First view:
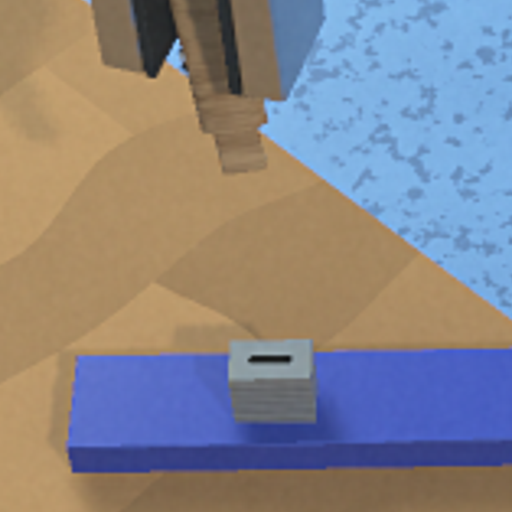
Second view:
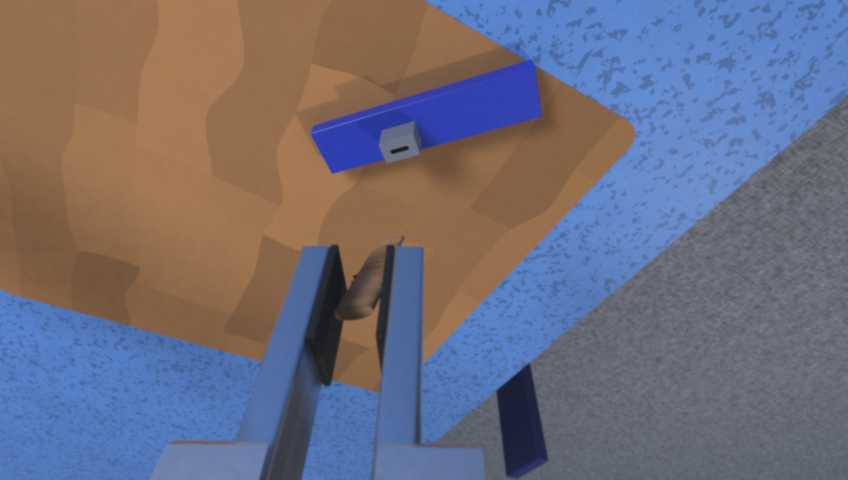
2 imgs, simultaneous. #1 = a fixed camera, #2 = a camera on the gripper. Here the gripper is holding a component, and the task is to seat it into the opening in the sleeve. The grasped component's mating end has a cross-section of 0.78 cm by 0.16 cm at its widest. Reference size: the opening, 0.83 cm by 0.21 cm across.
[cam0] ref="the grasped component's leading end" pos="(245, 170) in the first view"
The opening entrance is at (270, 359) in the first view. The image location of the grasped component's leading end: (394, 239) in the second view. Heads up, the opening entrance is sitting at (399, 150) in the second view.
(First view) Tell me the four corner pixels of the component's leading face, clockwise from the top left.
(223, 170), (267, 164), (267, 169), (222, 175)
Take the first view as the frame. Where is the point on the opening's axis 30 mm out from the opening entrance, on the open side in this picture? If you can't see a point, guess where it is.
(255, 254)
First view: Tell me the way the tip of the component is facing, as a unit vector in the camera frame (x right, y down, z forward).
[0.13, 0.78, 0.61]
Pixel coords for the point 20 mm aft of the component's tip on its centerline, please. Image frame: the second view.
(375, 272)
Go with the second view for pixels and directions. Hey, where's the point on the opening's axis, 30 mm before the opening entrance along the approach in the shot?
(394, 190)
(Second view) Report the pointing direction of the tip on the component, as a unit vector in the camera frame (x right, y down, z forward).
[0.21, -0.48, 0.85]
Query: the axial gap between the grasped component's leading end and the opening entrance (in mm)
55 mm
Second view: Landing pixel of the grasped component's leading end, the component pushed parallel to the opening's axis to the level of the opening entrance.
(403, 154)
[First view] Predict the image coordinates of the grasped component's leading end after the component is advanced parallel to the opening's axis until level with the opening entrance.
(273, 369)
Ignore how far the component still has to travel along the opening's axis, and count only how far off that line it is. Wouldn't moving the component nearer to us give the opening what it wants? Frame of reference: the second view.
Yes
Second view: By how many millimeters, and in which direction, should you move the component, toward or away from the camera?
2 mm toward the camera
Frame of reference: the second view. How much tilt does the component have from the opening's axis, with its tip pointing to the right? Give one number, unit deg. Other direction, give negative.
+13
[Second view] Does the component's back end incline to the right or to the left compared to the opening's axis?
left
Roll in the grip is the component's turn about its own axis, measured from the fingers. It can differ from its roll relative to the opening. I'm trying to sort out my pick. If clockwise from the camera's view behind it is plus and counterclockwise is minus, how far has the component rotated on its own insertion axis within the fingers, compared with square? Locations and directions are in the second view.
-19°
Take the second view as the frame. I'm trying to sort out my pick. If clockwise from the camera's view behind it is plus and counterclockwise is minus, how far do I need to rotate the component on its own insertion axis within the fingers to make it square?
19°
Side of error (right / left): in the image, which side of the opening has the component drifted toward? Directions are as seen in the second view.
Right
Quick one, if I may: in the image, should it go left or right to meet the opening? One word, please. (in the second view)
left
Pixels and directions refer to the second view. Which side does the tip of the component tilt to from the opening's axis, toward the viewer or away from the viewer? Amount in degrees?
away, 11°
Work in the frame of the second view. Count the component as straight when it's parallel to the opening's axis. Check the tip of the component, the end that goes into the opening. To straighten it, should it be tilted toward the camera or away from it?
Toward the camera
